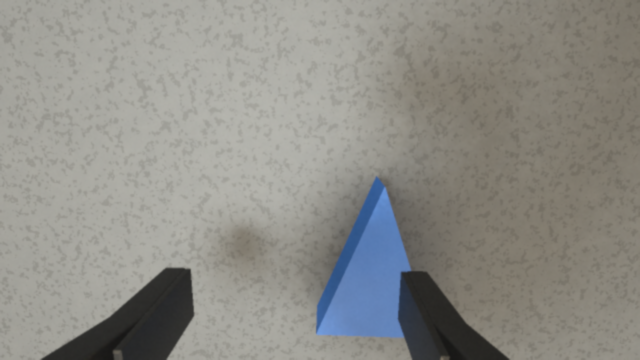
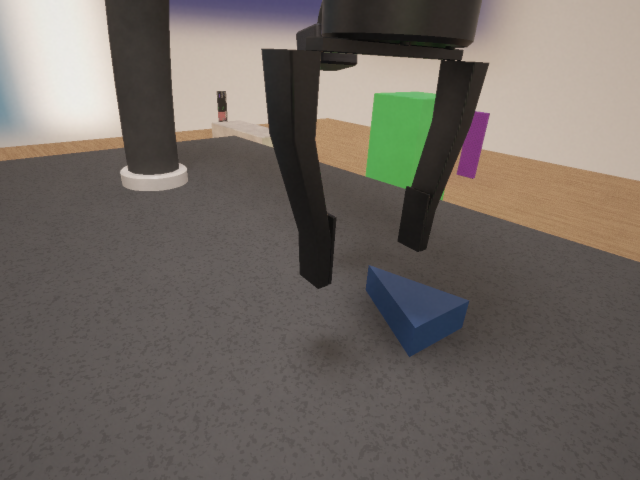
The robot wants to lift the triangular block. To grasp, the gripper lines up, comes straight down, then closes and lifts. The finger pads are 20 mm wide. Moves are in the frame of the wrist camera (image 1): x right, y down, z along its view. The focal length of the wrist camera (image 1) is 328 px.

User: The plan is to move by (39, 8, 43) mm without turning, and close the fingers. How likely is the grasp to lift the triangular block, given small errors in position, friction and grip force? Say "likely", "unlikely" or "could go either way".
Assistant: likely

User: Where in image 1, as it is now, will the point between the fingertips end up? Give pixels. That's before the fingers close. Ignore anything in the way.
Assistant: (378, 280)

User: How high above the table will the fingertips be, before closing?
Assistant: 16 mm

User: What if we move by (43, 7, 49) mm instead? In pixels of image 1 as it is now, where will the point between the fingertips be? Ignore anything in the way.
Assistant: (384, 274)

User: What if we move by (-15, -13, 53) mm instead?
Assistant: (274, 235)

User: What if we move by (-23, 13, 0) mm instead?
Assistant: (234, 328)

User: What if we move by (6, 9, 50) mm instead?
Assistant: (313, 278)

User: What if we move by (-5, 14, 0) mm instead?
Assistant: (281, 330)

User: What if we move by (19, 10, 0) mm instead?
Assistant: (345, 320)

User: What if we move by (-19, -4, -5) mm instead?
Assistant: (243, 287)

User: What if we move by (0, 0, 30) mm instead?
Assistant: (300, 271)
